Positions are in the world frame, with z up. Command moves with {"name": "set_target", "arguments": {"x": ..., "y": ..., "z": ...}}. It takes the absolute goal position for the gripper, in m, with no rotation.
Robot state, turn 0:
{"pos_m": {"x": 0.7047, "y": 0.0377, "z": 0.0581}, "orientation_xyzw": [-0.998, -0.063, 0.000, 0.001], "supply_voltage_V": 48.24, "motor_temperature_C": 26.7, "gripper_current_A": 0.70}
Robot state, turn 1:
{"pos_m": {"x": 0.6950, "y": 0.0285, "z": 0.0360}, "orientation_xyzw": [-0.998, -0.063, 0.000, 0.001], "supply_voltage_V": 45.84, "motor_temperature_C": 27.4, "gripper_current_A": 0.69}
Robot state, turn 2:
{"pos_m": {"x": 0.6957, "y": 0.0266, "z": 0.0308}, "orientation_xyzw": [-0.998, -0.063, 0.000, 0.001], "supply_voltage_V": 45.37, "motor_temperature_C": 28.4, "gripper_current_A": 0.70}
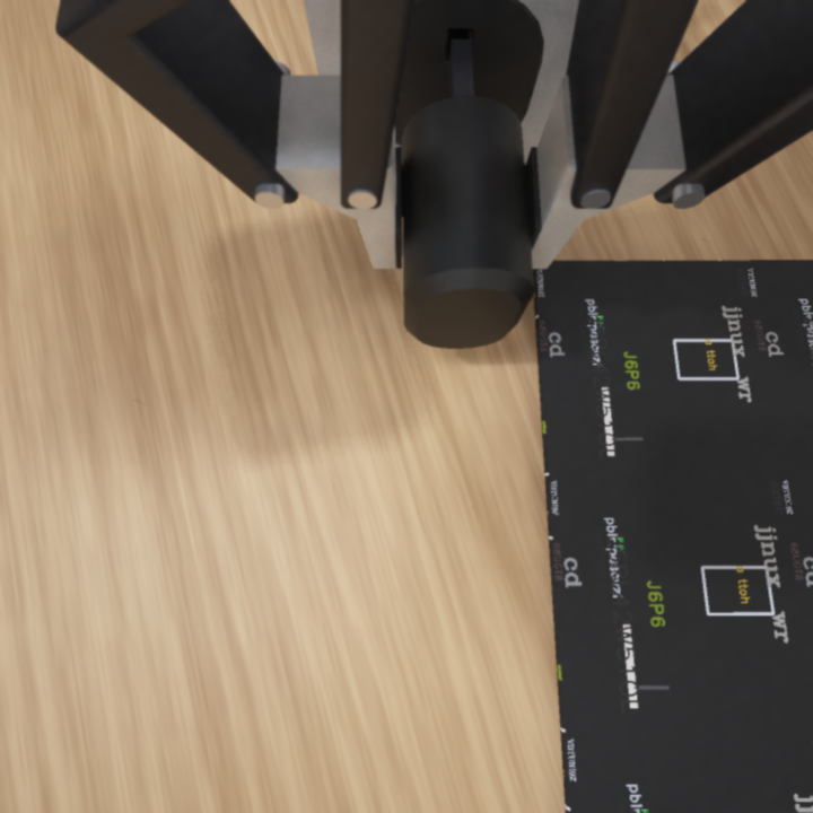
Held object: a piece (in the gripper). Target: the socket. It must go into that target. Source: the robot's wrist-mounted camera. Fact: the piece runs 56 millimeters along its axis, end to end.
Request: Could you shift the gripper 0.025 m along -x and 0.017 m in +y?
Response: {"name": "set_target", "arguments": {"x": 0.6707, "y": 0.0436, "z": 0.0308}}
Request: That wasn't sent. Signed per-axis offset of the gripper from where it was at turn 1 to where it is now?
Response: {"x": 0.0007, "y": -0.0019, "z": -0.0052}
